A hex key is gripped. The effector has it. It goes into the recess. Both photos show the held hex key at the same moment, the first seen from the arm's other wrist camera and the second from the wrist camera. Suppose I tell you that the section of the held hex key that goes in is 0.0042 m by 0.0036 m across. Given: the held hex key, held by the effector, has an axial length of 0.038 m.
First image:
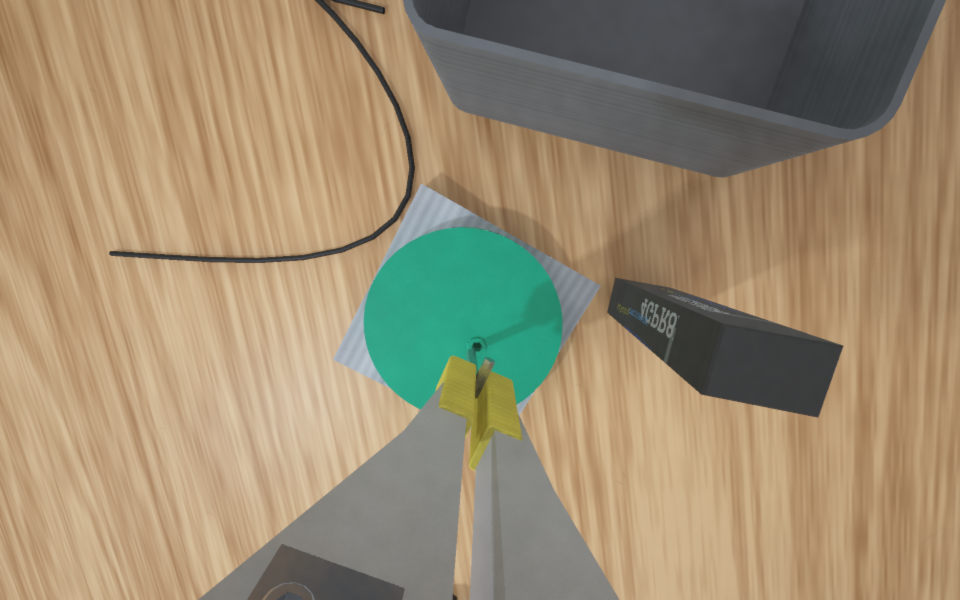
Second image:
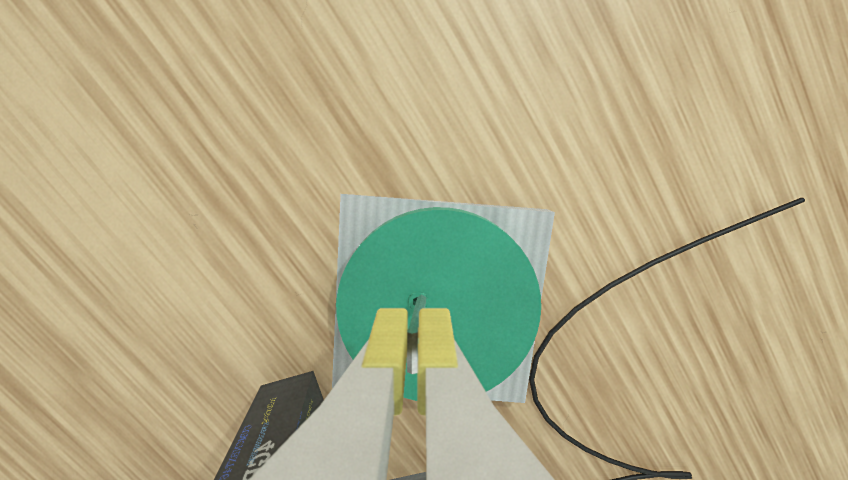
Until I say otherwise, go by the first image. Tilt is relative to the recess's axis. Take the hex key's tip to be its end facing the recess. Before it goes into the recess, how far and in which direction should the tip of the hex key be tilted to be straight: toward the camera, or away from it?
2° away from the camera
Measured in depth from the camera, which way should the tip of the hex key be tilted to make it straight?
Away from the camera
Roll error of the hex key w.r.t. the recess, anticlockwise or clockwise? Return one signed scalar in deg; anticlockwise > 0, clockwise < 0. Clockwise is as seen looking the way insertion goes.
5
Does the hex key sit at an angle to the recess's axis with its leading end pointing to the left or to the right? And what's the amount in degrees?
left, 4 degrees
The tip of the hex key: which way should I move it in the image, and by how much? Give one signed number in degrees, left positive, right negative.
-4°
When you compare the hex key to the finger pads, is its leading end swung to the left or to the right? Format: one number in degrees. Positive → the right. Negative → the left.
-5
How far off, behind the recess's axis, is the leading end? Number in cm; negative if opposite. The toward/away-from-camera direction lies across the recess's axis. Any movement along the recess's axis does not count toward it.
0.2
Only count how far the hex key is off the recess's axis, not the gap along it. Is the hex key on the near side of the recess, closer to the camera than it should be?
No
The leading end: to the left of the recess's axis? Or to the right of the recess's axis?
left
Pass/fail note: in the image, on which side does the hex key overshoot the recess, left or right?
Left
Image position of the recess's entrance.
[476, 346]
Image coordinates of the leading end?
[471, 352]
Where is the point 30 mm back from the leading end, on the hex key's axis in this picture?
[474, 383]
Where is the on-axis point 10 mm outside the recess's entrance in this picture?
[476, 354]
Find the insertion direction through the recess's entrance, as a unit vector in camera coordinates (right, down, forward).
[0.00, -0.21, 0.98]
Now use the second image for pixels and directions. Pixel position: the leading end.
[421, 299]
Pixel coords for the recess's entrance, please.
[418, 301]
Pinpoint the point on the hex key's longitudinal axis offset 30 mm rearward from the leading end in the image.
[414, 329]
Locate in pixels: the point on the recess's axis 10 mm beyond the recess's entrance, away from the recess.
[417, 310]
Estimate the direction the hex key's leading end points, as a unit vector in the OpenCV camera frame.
[0.08, -0.21, 0.97]
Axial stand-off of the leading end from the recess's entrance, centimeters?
0.3 cm
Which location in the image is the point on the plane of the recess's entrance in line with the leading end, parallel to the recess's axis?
[422, 296]
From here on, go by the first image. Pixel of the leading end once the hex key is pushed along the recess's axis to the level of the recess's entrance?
[471, 350]
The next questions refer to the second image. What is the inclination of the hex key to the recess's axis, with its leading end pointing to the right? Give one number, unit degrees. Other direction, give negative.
5
